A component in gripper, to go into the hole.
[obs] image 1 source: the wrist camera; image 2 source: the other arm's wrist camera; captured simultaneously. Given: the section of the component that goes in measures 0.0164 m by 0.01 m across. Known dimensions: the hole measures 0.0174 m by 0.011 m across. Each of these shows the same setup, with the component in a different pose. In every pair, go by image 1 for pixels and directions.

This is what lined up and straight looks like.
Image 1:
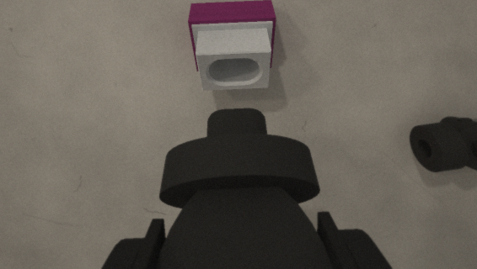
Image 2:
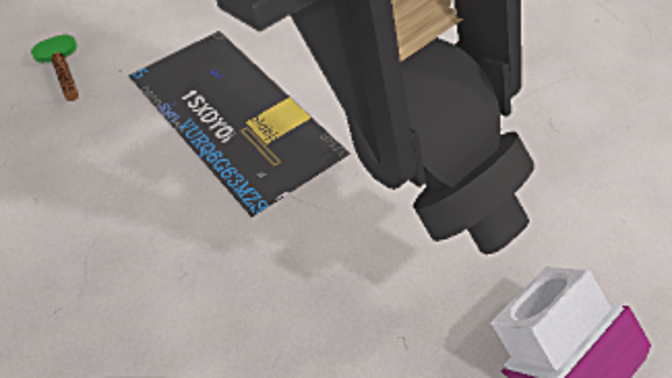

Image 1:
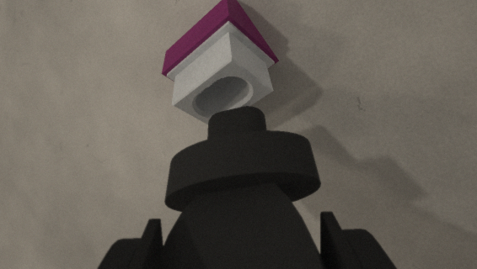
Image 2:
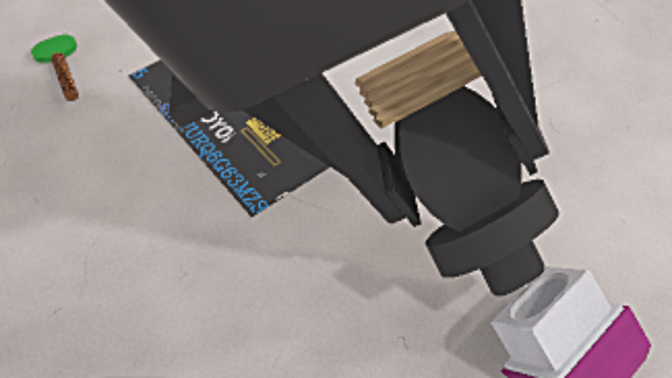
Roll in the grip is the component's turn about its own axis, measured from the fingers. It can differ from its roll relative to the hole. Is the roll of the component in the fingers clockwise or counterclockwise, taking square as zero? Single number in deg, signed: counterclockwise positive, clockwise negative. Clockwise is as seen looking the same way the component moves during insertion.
17

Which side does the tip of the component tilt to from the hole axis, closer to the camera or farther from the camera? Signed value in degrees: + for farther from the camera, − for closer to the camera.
-3

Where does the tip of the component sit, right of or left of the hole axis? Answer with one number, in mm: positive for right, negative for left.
3.5

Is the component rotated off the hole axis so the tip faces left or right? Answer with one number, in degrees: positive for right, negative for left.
3

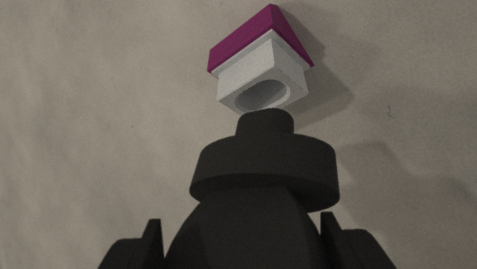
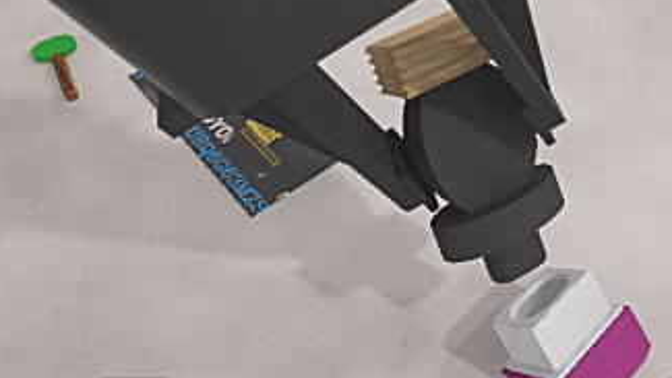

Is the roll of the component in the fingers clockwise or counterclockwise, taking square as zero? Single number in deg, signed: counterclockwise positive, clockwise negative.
29

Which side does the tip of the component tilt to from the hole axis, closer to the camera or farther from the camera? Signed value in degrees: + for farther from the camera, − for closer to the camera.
1

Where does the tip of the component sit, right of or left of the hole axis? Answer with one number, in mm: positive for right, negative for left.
0.6

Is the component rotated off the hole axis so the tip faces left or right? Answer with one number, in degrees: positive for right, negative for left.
9

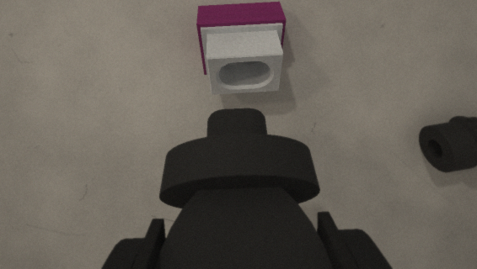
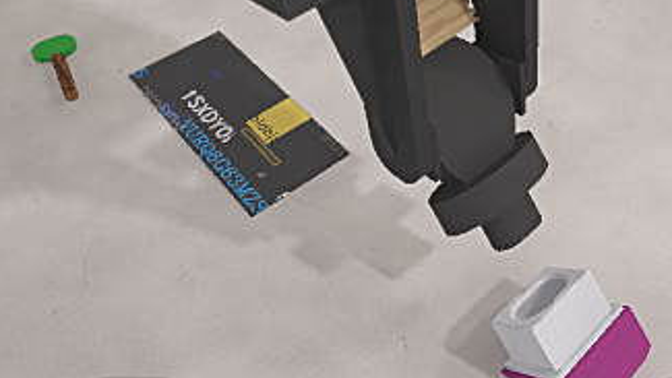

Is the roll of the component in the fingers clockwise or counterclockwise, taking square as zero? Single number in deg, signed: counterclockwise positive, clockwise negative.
0

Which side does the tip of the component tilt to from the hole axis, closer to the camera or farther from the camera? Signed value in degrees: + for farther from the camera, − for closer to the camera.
0

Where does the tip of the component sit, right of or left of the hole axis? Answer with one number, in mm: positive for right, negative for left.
-3.9

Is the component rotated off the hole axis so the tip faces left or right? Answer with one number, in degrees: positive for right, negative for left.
1

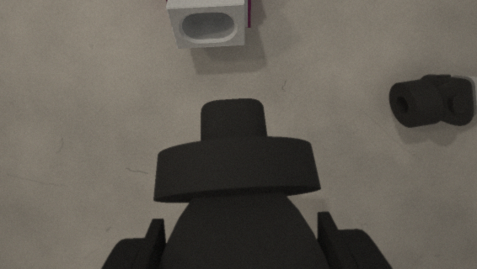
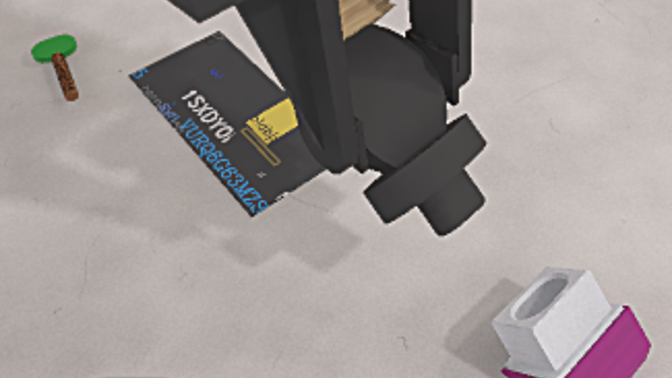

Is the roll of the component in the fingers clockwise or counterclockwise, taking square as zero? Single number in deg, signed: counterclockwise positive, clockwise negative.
0

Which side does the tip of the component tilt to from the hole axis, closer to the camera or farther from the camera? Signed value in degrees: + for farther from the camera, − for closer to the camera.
-9

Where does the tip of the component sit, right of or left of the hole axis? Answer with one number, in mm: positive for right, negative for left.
6.9

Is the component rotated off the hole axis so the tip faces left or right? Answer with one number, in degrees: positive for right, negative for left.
-2

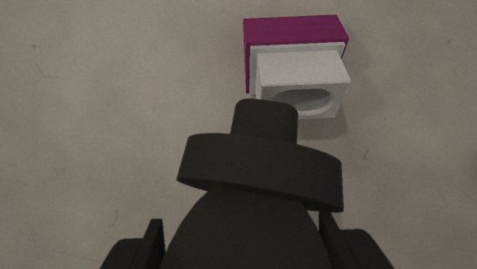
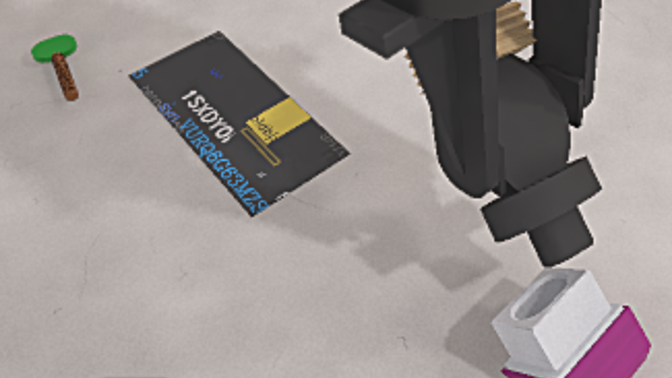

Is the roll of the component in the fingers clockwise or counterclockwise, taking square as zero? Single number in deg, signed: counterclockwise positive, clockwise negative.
1

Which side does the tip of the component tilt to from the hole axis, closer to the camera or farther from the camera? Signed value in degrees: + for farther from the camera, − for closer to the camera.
-7

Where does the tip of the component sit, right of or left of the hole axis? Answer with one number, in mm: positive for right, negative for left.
-9.6

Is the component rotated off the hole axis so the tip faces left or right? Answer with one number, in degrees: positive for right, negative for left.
14
